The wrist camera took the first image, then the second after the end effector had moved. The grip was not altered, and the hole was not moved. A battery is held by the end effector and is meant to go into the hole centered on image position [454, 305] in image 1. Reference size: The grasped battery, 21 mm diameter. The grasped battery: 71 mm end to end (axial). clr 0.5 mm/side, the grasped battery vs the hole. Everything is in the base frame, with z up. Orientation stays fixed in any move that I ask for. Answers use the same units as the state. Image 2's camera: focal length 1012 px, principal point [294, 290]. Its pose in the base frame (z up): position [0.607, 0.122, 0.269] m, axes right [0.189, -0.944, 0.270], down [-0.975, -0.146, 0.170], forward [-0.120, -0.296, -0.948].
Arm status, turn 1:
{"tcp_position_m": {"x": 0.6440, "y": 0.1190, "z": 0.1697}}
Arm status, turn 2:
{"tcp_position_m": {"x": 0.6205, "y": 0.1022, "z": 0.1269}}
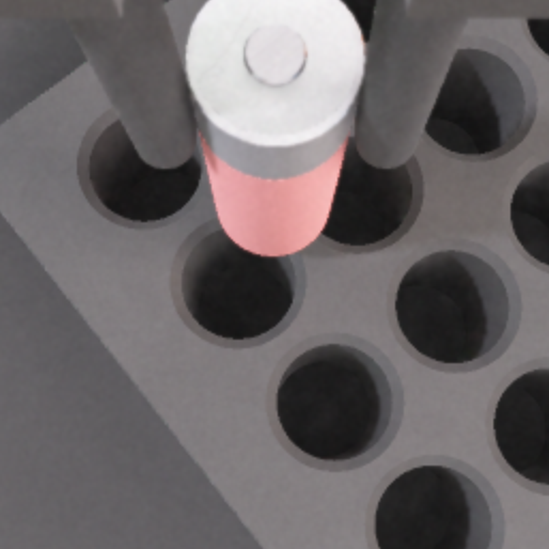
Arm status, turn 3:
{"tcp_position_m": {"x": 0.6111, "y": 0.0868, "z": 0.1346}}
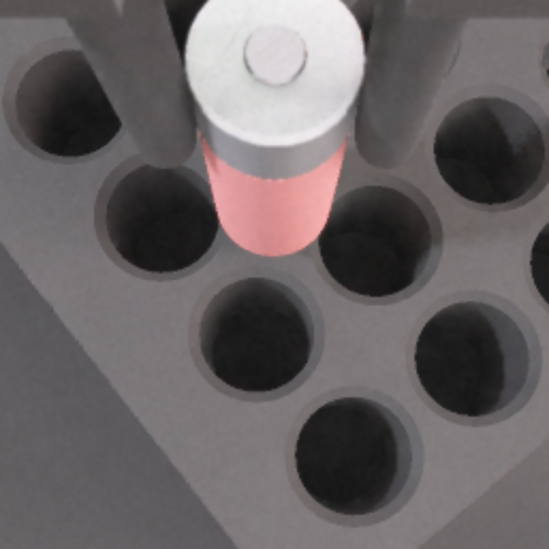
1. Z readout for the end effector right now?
0.1346 m
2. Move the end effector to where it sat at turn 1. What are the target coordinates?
{"x": 0.6440, "y": 0.1190, "z": 0.1697}
